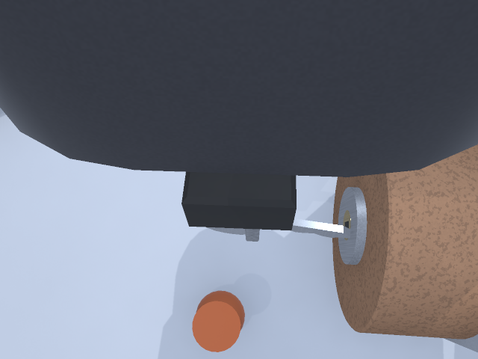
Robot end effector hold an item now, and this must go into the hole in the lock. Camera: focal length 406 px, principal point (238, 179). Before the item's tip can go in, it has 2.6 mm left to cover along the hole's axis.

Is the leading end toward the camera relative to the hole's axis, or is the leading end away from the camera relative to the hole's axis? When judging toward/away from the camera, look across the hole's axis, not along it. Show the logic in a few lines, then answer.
Leading end at (349, 233), hole at (346, 225)
Gap along the axis ≈ 2.6 mm
Pushed straight in, it lands at (356, 234)
Its miss has a component of 10.5 px toward the camera
Scale that way ≈ 0.68 px/mm
Offset = 10.5 / 0.68 = 15.4 mm
Answer: toward
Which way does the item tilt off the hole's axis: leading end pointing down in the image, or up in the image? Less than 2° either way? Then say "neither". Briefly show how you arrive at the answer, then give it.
Leading end at (349, 233)
10 mm back along its center line: (322, 229)
If it were straight, that would be at (322, 232)
The difference has a component of 2.5 px up in the image
At about 2.74 px/mm, that's 2.5 / 2.74 = 0.9 mm
Its back end leans asin(0.9 / 10) = 5° that way, so its leading end points down in the image
Answer: down
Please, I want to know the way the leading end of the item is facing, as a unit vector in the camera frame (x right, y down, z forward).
[0.99, 0.14, -0.10]
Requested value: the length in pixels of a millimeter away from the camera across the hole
0.6
